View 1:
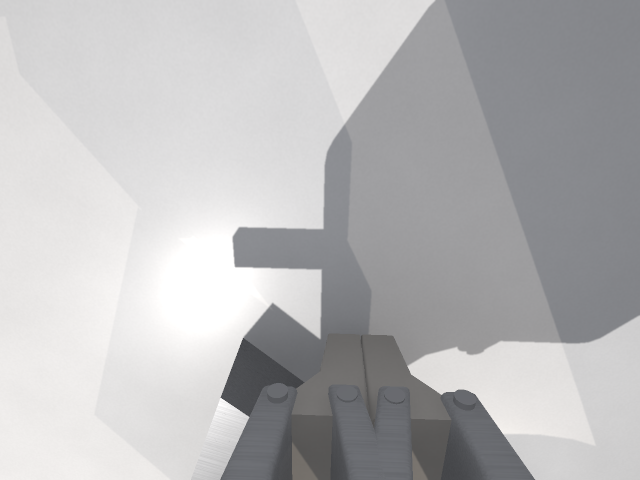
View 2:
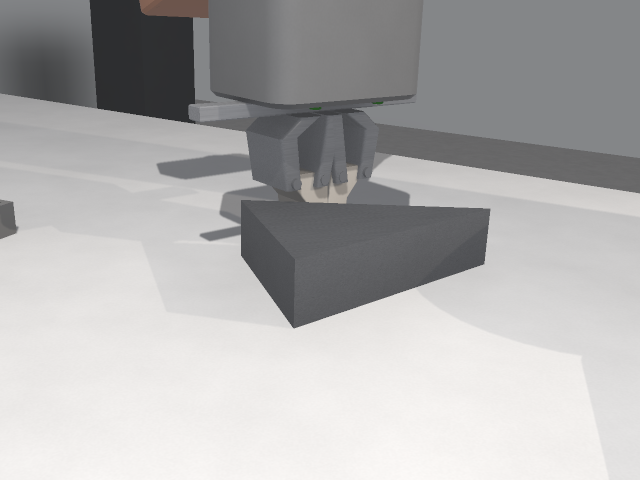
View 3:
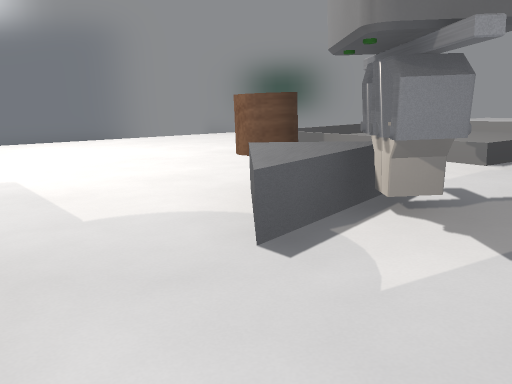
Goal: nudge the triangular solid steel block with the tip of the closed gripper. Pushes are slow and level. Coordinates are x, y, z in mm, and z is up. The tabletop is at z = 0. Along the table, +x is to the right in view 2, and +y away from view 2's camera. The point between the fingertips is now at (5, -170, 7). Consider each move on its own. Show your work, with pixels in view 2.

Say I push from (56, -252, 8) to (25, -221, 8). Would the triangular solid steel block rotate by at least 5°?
Center of mass: (344, 249)
Path: (455, 302) to (361, 267)
The line of the push goes through the center of mass.
That leaves almost no lever to turn it.
Answer: No

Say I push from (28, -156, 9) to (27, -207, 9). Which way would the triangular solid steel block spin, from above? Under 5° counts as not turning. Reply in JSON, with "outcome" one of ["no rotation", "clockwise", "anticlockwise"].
Center of mass: (344, 249)
Path: (360, 217) to (365, 254)
Looking along the push, its line passes 9 mm left of the center of mass.
Pushing on the left turns it clockwise.
Answer: {"outcome": "clockwise"}

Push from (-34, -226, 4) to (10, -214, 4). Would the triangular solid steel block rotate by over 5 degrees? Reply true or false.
Center of mass: (344, 249)
Path: (208, 277) to (324, 269)
Looking along the push, its line passes 1 mm left of the center of mass.
That leaves almost no lever to turn it.
Answer: false
